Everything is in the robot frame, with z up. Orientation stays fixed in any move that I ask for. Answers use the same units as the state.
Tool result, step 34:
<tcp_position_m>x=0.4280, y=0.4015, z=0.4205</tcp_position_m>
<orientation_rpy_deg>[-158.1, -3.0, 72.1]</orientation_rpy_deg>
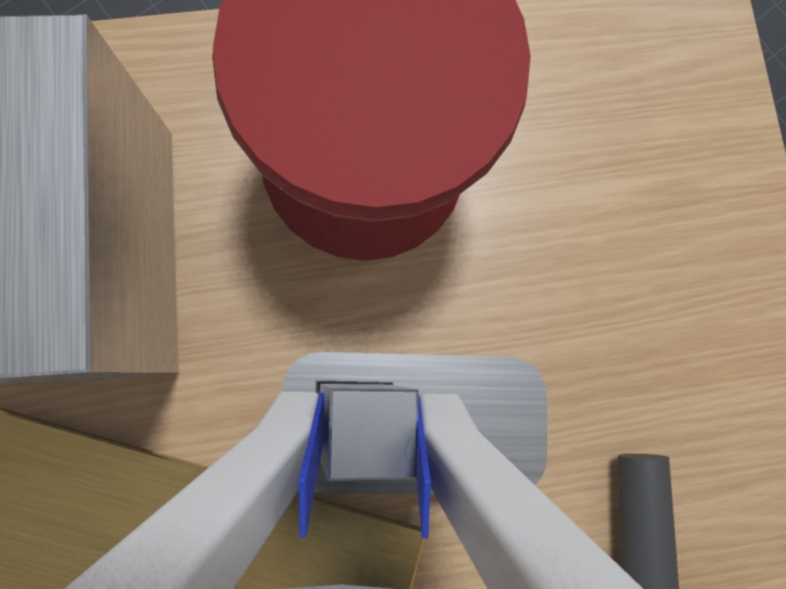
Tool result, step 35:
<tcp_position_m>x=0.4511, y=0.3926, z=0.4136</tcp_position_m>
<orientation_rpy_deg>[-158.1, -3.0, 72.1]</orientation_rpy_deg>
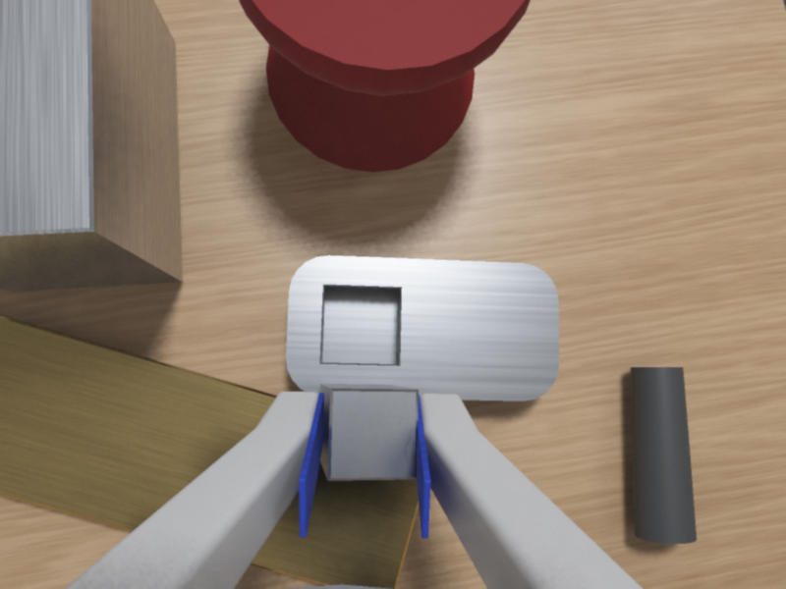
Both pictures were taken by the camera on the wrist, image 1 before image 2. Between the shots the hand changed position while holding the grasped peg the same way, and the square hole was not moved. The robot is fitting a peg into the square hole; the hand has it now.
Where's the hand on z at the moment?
0.4136 m
